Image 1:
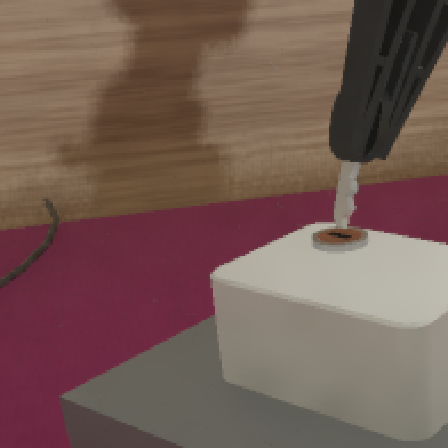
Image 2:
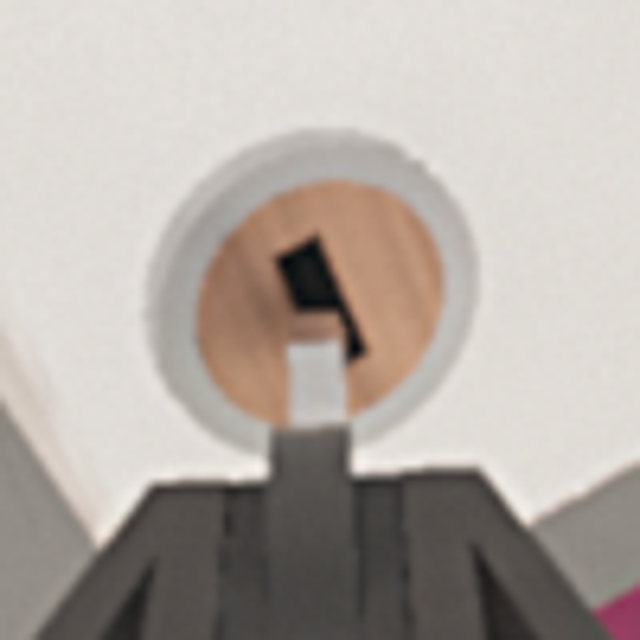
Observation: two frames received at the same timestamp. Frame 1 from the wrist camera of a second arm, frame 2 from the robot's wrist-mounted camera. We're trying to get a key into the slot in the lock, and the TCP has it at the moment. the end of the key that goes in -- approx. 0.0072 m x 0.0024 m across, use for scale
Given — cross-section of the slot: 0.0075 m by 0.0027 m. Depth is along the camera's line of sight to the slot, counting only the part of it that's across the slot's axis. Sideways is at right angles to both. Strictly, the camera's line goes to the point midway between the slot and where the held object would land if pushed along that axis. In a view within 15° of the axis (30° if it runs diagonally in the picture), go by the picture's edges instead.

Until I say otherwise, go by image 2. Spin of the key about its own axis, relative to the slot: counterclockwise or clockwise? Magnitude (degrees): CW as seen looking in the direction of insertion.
Clockwise, 17°
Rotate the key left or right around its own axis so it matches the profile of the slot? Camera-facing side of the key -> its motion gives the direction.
Left
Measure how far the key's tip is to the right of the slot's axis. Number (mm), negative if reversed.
-1
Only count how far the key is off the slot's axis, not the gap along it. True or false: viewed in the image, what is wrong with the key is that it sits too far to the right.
False
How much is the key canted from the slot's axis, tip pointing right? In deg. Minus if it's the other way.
20
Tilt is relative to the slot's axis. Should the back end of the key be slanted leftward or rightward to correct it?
It should be slanted rightward.
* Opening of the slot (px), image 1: (339, 235)
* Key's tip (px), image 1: (341, 227)
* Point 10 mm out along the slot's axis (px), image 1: (337, 203)
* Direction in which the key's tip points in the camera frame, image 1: [-0.16, 0.98, 0.10]
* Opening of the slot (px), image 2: (321, 305)
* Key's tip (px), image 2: (316, 332)
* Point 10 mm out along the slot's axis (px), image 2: (396, 386)
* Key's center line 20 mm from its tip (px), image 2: (322, 575)
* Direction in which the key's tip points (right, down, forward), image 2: [-0.03, -0.54, 0.84]
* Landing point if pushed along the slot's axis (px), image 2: (301, 315)
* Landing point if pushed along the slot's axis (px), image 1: (342, 234)
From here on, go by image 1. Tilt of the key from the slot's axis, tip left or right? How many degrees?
Left, 13°
